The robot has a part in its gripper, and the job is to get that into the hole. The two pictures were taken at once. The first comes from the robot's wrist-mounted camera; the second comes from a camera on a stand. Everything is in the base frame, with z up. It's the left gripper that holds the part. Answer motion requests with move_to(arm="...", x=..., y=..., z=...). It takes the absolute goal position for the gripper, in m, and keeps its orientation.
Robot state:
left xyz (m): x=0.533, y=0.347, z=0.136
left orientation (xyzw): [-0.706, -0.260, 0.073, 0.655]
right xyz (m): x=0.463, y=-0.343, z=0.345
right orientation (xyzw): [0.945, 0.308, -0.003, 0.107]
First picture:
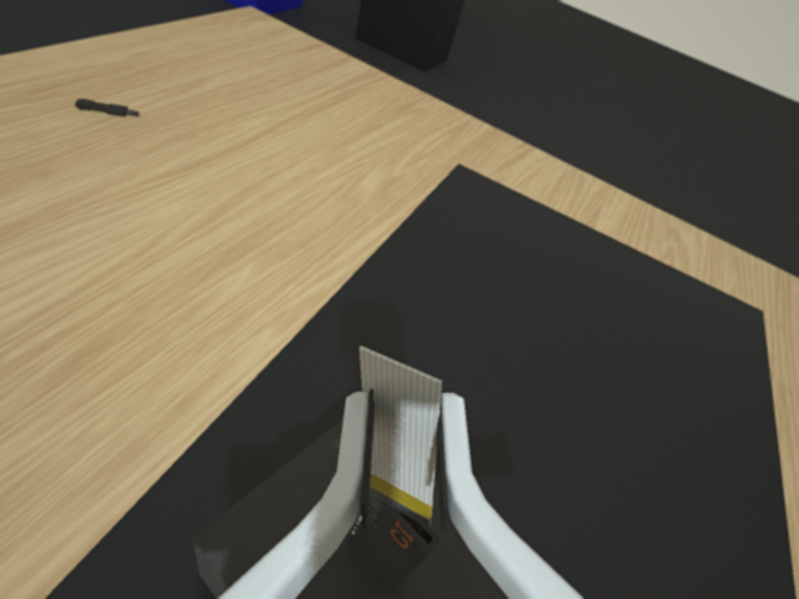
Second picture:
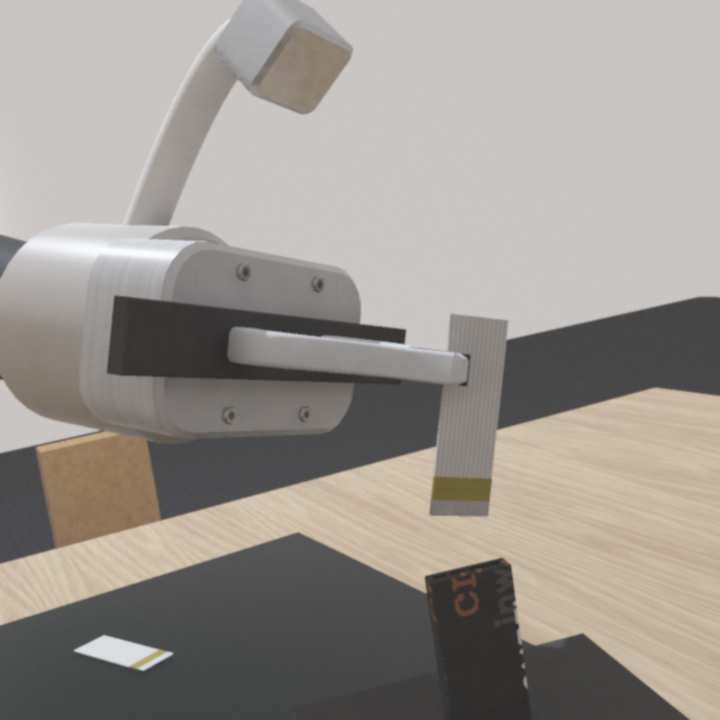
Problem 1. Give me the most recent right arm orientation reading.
[0.945, 0.308, -0.003, 0.107]
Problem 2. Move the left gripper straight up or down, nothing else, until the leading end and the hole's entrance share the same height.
move_to(arm="left", x=0.533, y=0.347, z=0.124)
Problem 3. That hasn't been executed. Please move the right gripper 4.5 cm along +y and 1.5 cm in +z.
move_to(arm="right", x=0.463, y=-0.298, z=0.360)
